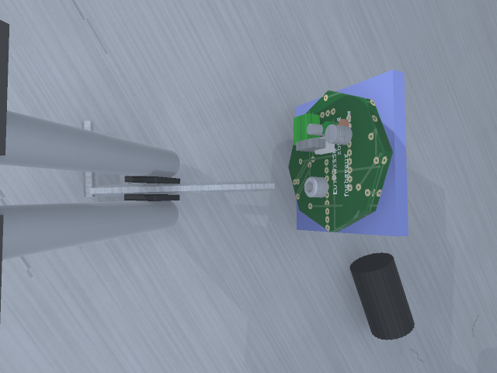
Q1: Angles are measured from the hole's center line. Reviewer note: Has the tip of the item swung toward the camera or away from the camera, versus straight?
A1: The tip has swung 11° toward the camera.
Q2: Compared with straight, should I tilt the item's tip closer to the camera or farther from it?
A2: Farther from the camera.
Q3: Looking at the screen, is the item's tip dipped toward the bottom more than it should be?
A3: No
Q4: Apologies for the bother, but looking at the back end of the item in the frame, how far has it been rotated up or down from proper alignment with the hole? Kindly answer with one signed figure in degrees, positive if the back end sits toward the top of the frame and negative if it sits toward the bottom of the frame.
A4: -3°
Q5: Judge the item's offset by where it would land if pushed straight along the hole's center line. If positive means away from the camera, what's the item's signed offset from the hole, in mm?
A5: +5 mm
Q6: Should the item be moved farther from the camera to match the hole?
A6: No
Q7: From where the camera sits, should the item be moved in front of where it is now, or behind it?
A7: in front
